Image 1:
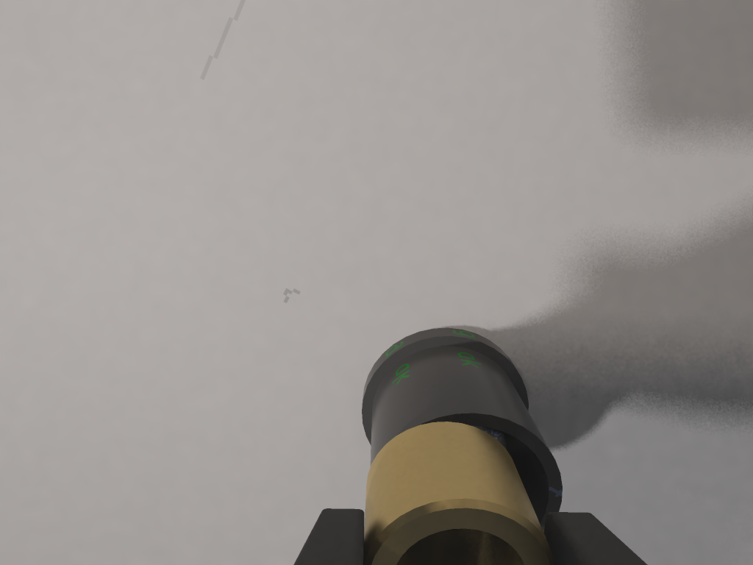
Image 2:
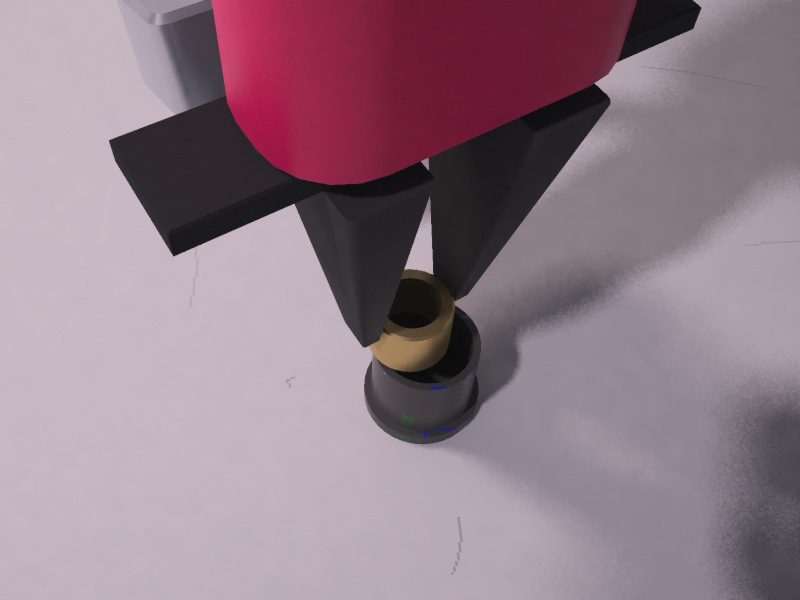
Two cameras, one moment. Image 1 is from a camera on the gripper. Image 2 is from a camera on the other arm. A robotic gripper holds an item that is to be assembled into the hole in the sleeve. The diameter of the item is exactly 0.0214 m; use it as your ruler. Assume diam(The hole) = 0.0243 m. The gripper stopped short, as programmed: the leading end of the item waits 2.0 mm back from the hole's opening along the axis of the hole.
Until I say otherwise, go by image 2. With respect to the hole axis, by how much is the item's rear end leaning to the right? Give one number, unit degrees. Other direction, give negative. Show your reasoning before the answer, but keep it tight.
Leading end at (408, 335)
10 mm back along its center line: (410, 314)
If it were straight, that would be at (410, 314)
The difference has a component of 0.1 px to the right
At about 4.02 px/mm, that's 0.1 / 4.02 = 0.0 mm
Its rear end leans asin(0.0 / 10) = 0° that way
Answer: 0
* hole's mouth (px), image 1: (465, 498)
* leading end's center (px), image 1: (442, 488)
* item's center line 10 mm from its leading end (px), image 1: (452, 545)
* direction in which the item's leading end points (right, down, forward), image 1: [0.01, -0.28, 0.96]
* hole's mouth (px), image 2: (427, 342)
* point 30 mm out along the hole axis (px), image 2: (436, 274)
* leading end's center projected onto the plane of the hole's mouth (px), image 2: (407, 339)
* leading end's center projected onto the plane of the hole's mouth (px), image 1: (440, 479)
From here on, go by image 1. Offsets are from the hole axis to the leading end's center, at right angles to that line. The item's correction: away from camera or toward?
Away from the camera.
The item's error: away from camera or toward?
Toward the camera.
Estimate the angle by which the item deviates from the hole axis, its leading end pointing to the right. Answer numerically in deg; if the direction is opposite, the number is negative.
0
